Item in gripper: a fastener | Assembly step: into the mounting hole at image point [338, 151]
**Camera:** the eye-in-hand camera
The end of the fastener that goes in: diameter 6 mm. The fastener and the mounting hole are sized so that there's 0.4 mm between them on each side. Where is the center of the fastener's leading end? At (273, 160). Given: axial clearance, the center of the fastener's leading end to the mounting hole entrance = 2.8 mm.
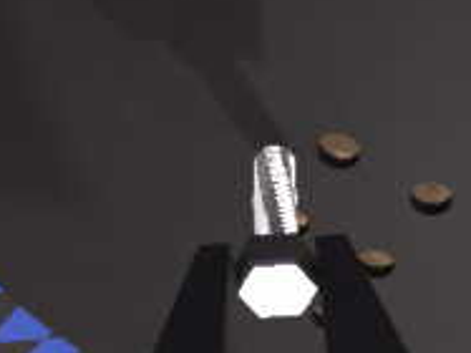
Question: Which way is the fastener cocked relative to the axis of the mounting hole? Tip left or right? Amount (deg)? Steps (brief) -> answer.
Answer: Tip at (273, 160)
20 mm back along its center line: (276, 246)
If it were straight, that would be at (240, 252)
The difference has a component of 32.7 px right
At about 7.7 px/mm, that's 32.7 / 7.7 = 4.2 mm
Its back end leans asin(4.2 / 20) = 12° that way, so its tip points left
Answer: left, 12°
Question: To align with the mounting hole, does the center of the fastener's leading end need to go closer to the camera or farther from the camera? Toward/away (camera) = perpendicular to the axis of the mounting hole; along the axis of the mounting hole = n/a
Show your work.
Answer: Tip at (273, 160), mounting hole at (338, 151)
Gap along the axis ≈ 2.8 mm
Pushed straight in, it lands at (277, 149)
Its miss has a component of 16.6 px farther from the camera
Scale that way ≈ 5.1 px/mm
Offset = 16.6 / 5.1 = 3.3 mm
Answer: closer
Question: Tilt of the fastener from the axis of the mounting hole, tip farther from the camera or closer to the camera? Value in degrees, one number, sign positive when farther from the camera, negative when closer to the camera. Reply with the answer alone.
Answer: 8
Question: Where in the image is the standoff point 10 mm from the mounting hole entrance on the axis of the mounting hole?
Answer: (327, 193)
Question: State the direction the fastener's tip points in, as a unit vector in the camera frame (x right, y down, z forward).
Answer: [-0.13, -0.47, 0.87]
